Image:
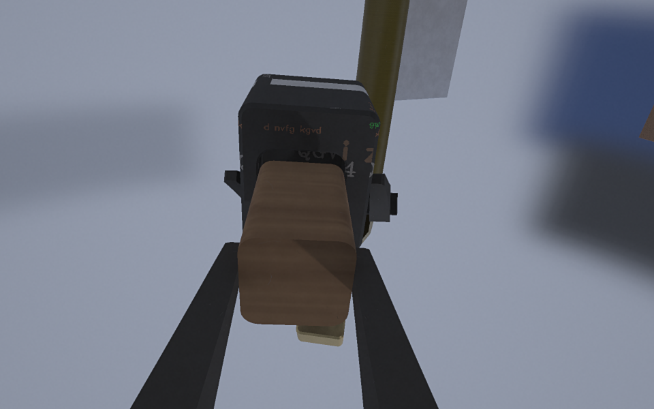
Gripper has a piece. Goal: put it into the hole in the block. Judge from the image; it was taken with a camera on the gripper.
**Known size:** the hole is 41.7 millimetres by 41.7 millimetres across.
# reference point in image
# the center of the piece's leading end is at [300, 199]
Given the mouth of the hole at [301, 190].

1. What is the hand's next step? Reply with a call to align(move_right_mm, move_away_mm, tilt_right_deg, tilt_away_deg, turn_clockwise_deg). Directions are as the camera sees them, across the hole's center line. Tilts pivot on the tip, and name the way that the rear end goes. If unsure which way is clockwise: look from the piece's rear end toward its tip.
align(0.0, 0.0, 0, 0, 0)

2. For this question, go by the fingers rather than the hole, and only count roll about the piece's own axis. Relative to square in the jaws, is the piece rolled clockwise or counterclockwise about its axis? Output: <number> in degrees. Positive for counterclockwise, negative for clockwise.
0
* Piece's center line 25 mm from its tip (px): [299, 229]
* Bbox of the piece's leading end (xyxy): [259, 159, 345, 234]
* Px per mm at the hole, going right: 2.0
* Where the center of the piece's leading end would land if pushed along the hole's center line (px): [301, 190]
